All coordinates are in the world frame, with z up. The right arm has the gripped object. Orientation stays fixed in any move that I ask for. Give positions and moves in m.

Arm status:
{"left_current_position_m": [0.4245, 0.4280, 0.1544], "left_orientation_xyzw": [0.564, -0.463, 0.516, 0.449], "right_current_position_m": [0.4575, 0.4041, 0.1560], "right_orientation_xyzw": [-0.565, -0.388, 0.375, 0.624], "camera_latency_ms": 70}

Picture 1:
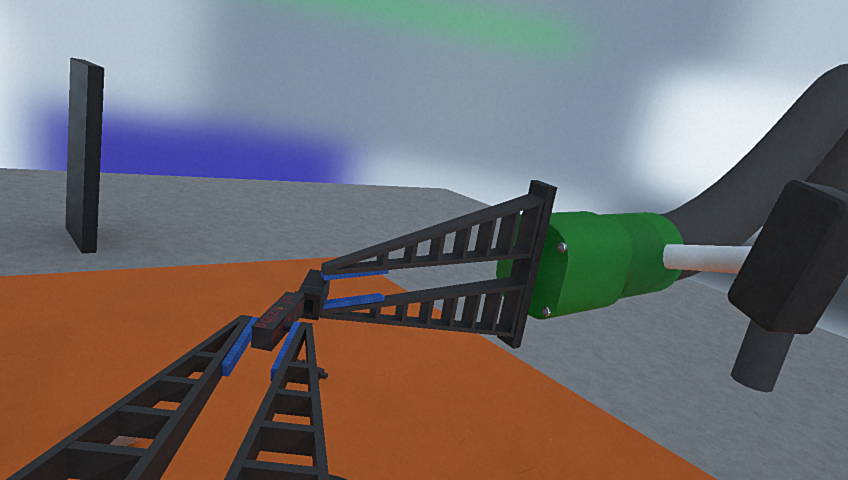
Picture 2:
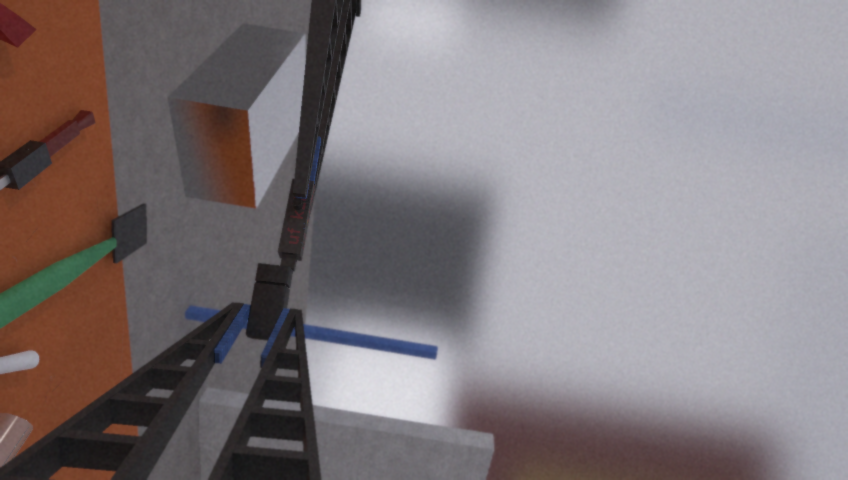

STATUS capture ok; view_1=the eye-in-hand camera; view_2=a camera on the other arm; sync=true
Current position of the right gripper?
[0.4575, 0.4041, 0.1560]
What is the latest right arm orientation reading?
[-0.565, -0.388, 0.375, 0.624]
